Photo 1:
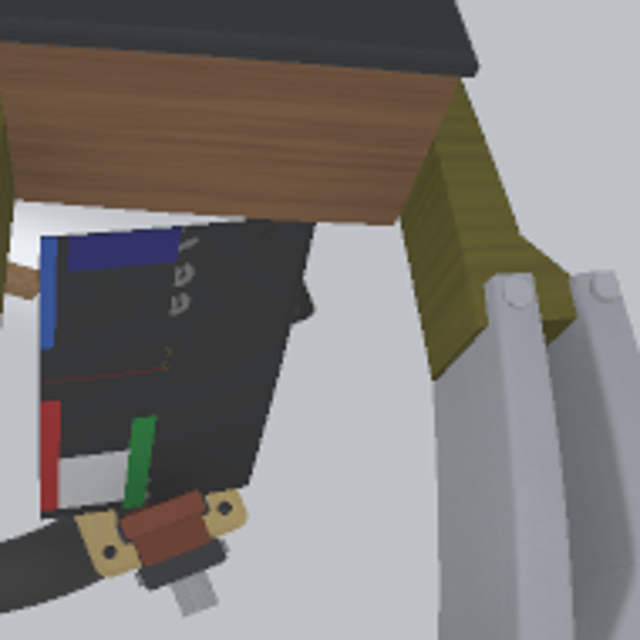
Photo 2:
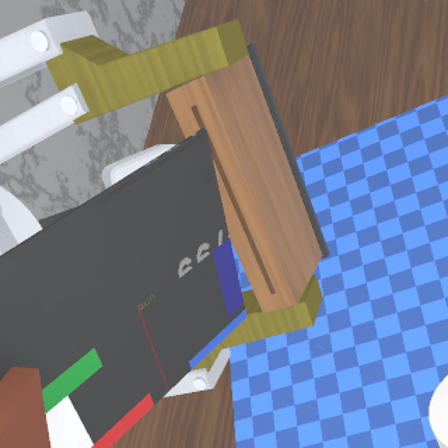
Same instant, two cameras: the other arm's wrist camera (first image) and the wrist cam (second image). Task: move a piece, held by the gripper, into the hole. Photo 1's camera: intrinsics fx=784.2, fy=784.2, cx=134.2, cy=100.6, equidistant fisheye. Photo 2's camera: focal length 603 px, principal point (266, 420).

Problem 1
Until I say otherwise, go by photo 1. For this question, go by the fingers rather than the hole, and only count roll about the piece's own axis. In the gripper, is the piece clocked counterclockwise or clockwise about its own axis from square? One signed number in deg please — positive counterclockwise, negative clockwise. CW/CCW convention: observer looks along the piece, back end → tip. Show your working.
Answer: Across its tip, its midline runs from (47, 236) to (311, 213)
Square in the fingers, that would run from (58, 257) to (294, 197)
So it's rolled about 14° counterclockwise
Answer: 14
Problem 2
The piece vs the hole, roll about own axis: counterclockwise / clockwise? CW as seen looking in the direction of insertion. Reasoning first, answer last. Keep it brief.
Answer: Across its tip, its midline runs from (47, 236) to (311, 213)
Matched to the hole, that would run from (47, 212) to (322, 236)
So it's rolled about 17° clockwise
Answer: clockwise
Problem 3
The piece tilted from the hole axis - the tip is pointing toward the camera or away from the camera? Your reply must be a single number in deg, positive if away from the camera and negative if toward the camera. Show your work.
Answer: Tip at (186, 225)
50 mm back along its center line: (161, 410)
If it were straight, that would be at (168, 349)
The difference has a component of 68.0 px toward the camera
At about 3.92 px/mm, that's 68.0 / 3.92 = 17.3 mm
Its back end leans asin(17.3 / 50) = 20° that way, so its tip points away from the camera
Answer: 20
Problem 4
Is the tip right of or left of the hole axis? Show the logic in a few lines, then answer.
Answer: Tip at (186, 225), hole at (208, 188)
Gap along the axis ≈ 11.9 mm
Pushed straight in, it lands at (192, 185)
Its miss has a component of 16.3 px left
Scale that way ≈ 5.82 px/mm
Offset = 16.3 / 5.82 = 2.8 mm
Answer: left
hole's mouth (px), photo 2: (236, 207)
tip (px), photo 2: (228, 233)
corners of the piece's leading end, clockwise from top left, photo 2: (204, 133), (207, 133), (246, 312), (244, 312)
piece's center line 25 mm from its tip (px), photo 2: (167, 282)
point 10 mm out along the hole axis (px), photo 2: (224, 221)
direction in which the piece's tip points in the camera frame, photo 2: [0.56, -0.64, 0.52]
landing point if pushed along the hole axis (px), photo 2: (242, 216)
